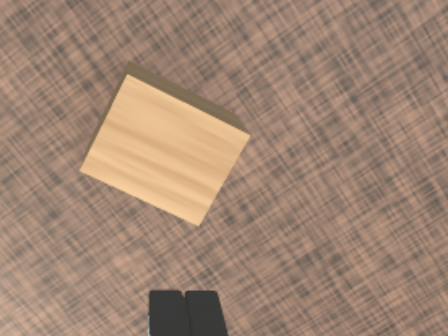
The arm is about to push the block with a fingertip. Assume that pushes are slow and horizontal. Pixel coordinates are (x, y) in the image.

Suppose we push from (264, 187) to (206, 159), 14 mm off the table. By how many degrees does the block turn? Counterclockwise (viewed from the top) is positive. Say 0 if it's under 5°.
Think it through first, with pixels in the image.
In the image, it goes mostly left.
The center of mass is at (162, 139).
The push's line passes through the center of mass.
Pushing left, through the center of mass, slides it with almost no turn.
Answer: 0
